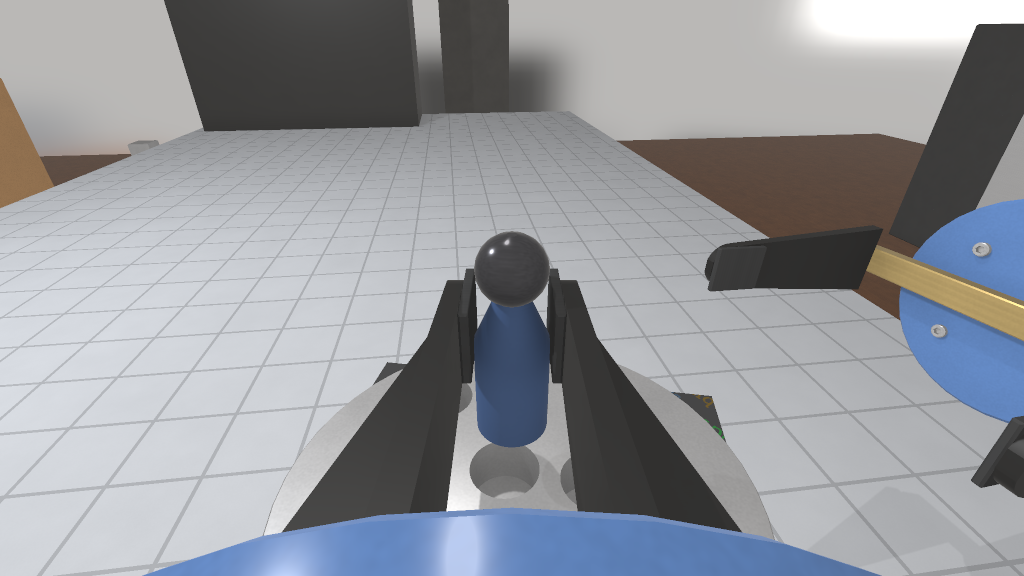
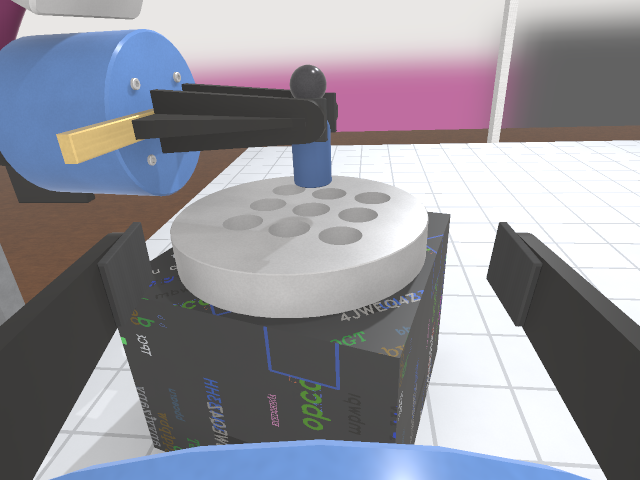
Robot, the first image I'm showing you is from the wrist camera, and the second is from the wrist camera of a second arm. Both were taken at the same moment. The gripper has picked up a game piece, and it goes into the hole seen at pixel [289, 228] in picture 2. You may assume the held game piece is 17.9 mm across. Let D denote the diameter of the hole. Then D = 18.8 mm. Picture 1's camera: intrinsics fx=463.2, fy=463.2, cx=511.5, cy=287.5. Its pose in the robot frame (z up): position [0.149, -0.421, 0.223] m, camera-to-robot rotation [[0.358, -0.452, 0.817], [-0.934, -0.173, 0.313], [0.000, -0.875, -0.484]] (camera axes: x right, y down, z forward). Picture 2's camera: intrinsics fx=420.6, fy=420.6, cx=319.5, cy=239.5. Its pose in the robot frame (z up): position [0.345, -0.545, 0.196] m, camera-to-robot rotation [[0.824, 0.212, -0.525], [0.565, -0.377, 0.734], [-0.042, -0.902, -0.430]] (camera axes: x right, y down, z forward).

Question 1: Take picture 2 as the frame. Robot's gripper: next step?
Move the game piece 12.3 mm to the left and 19.3 mm nearer to the camera. Then slide it straight in.
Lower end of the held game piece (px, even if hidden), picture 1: (512, 421)
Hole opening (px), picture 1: (596, 480)
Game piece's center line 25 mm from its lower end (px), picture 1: (512, 342)
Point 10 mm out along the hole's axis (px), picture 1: (599, 453)
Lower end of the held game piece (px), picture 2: (313, 182)
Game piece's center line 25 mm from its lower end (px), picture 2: (310, 129)
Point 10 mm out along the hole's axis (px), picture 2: (287, 207)
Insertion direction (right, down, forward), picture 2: [0.04, 0.90, 0.43]
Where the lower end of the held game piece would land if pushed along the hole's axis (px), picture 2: (314, 211)
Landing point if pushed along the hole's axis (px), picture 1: (512, 461)
